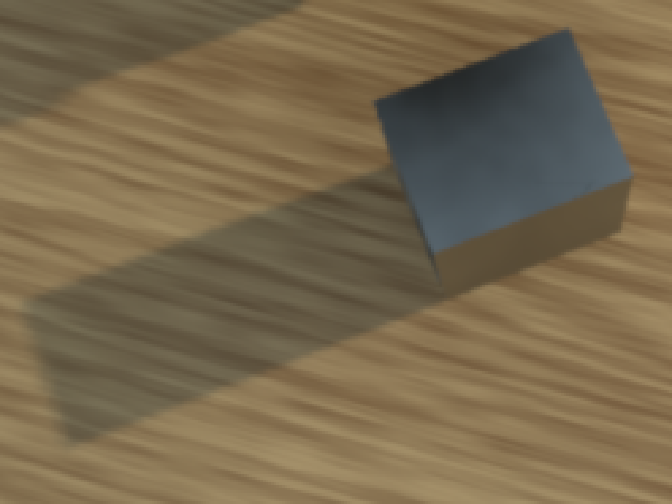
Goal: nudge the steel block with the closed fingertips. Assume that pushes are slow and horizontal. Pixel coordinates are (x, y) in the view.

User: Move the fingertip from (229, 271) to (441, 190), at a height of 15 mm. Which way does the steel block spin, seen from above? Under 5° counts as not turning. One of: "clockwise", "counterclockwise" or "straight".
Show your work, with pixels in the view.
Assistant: In the view, it goes mostly right.
The center of mass is at (504, 171). Projected to the push's height, it's at (504, 166).
The push's line passes through the center of mass.
Pushing right, through the center of mass, slides it with almost no turn.
Answer: straight
